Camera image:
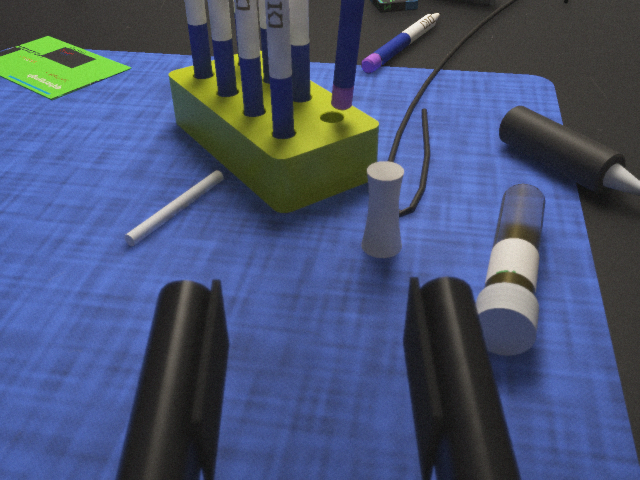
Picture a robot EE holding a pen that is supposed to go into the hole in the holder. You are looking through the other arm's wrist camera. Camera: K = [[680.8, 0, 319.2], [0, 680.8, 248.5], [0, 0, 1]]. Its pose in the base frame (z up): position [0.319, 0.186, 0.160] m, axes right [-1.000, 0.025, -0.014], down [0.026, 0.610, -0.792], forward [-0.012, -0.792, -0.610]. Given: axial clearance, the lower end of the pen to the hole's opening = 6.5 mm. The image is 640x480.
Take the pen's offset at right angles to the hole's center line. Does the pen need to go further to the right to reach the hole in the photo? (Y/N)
N
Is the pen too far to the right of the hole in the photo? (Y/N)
Y
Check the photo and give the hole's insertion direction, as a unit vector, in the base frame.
[0.00, 0.00, -1.00]
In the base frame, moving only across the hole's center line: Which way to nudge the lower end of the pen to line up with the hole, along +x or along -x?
+x
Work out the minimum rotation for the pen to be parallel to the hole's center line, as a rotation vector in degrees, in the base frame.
[3, 5, 0]
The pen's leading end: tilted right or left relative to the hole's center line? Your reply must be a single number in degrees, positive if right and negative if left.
-5.4
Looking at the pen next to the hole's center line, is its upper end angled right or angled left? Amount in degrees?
5.4° right
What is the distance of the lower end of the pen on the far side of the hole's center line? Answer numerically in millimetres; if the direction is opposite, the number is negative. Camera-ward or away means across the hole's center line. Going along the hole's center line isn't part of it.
-3.1
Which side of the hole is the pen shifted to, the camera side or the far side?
The camera side, 3.1 mm.
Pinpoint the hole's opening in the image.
[331, 116]
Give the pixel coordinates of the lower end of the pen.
[341, 106]
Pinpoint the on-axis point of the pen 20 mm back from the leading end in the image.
[346, 61]
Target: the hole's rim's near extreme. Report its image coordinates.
[331, 122]
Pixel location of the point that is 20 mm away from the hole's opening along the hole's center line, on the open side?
[331, 72]
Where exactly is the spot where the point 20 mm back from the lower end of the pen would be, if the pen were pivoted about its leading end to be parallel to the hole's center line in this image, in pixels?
[341, 60]
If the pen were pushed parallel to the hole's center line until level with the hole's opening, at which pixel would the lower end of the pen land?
[341, 120]
